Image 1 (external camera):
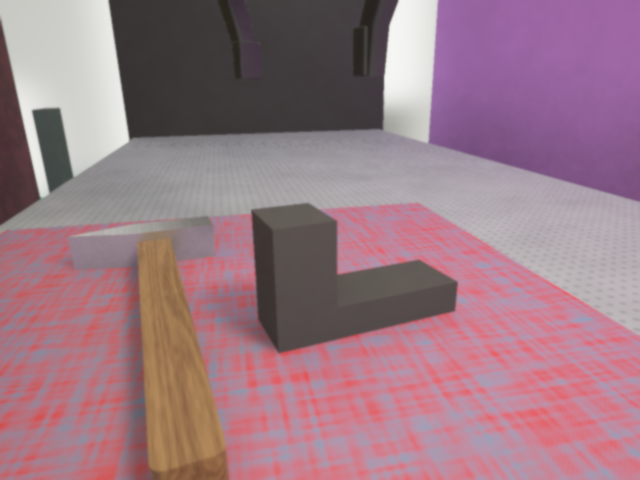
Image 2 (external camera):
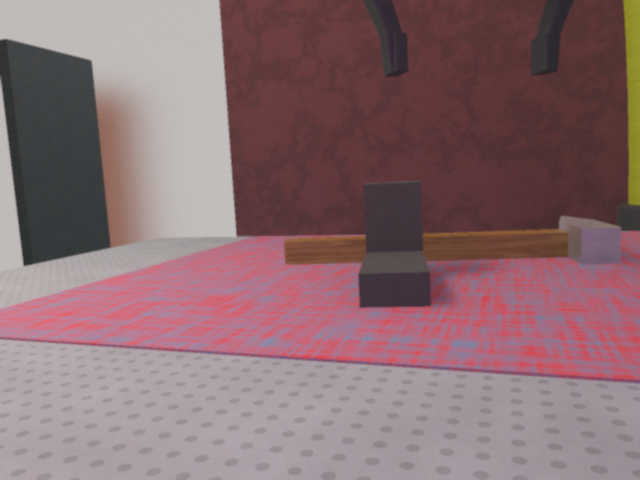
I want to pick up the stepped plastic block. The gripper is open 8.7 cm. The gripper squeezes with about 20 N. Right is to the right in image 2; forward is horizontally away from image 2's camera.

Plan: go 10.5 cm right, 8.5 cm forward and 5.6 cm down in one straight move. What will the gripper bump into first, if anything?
Nothing
